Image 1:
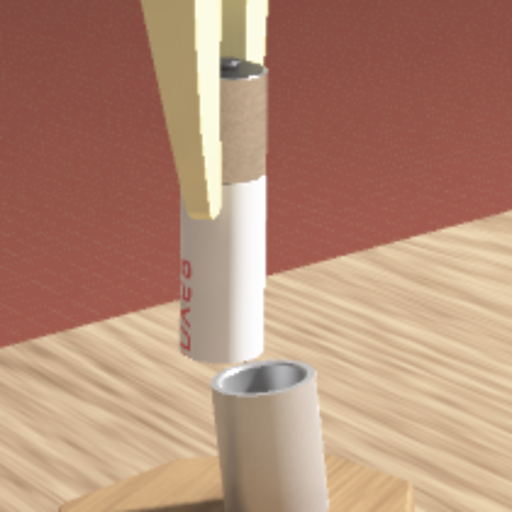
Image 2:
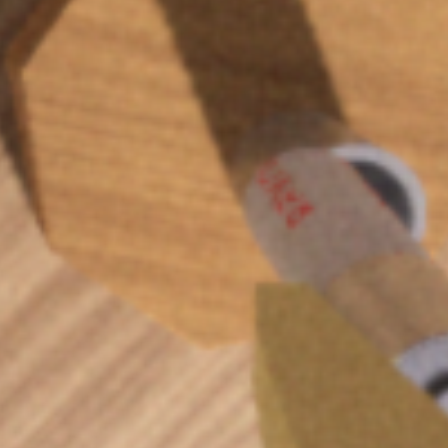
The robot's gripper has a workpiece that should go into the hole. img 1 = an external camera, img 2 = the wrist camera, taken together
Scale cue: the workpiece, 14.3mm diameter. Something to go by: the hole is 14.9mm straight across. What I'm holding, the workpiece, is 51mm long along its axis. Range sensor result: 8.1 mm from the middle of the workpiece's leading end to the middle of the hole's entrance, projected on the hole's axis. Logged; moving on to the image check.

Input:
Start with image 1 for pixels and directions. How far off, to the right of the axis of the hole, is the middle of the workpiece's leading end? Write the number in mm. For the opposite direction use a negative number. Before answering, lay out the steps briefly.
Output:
Tip at (221, 350), hole at (262, 377)
Gap along the axis ≈ 8.1 mm
Pushed straight in, it lands at (226, 395)
Its miss has a component of 38.4 px to the left
Scale that way ≈ 5.76 px/mm
Offset = 38.4 / 5.76 = 6.7 mm
Answer: -6.7
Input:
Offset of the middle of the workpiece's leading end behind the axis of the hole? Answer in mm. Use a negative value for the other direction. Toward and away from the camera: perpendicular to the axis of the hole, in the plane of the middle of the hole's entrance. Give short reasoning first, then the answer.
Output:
Image 1: tip at (221, 350), hole at (262, 377)
Image 2: tip at (302, 202), hole at (352, 216)
Let g be the gap along the axis, d the offset away from image 1's camera, and s the offset to the right in image 1
s ≈ -6.7 mm
In image 1 it looks 5.4 mm out along the axis: 0.95 g + 0.32 d = 5.4
In image 2 it looks 2.3 mm across the axis (down is positive): -0.84 d + 0.54 s = 2.3
Solving: g = 8.1 mm, d = -7.0 mm
Answer: -7.0
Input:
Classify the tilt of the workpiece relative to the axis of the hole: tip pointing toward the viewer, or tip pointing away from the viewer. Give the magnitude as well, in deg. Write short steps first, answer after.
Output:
If it were straight, the workpiece would be seen about 72° from end-on
It's seen about 69° from end-on
Its tail end leans 72 - 69 = 3° toward the viewer, so its tip points away from the viewer
Answer: Away, 3°
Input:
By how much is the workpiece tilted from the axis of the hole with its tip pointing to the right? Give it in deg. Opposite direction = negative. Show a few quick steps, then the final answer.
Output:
Tip at (221, 350)
50 mm back along its center line: (225, 67)
If it were straight, that would be at (189, 65)
The difference has a component of 35.4 px to the right
At about 5.99 px/mm, that's 35.4 / 5.99 = 5.9 mm
Its tail end leans asin(5.9 / 50) = 7° that way, so its tip points to the left
Answer: -7
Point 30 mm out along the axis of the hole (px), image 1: (244, 212)
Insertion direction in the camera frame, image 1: [0.10, 0.98, 0.18]
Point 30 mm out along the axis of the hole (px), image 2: (443, 287)
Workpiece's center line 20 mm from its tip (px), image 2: (352, 269)
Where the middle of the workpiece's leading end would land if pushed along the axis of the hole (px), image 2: (283, 187)
